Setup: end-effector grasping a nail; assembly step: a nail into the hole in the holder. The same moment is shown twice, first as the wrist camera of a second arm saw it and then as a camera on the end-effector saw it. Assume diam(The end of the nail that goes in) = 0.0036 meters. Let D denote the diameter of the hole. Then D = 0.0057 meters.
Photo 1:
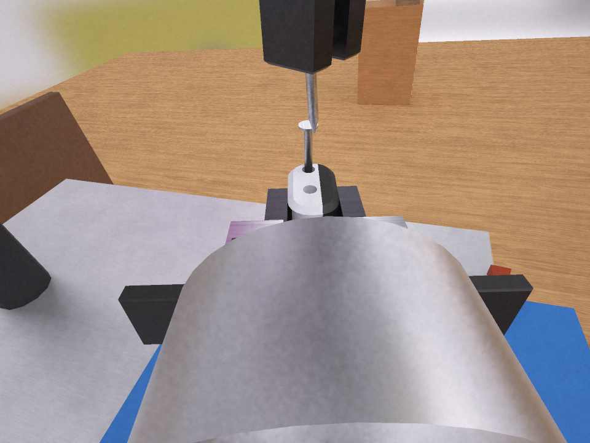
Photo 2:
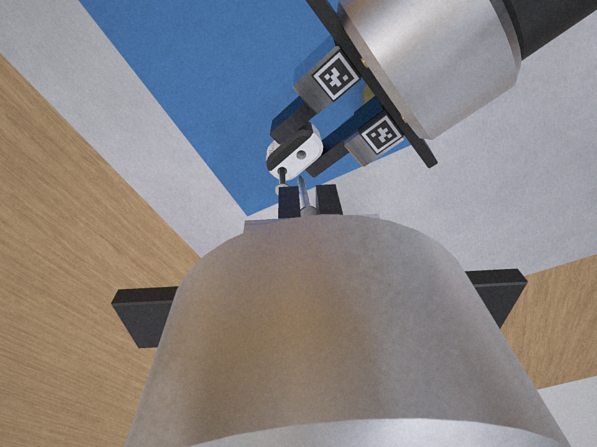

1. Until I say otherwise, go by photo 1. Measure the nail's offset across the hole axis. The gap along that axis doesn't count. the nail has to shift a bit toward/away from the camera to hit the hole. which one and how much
toward, 1.4 mm

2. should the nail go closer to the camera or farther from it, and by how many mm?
closer to the camera, 1.4 mm

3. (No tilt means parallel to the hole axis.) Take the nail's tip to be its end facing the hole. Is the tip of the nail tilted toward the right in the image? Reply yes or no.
yes

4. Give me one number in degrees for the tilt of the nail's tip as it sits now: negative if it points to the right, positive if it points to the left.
-4°

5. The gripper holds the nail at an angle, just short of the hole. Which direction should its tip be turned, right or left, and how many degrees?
Left, 4 degrees

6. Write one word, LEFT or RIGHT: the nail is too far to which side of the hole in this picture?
RIGHT

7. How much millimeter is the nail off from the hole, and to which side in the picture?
1.7 mm to the right

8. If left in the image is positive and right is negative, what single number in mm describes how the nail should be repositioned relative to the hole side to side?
+1.7 mm
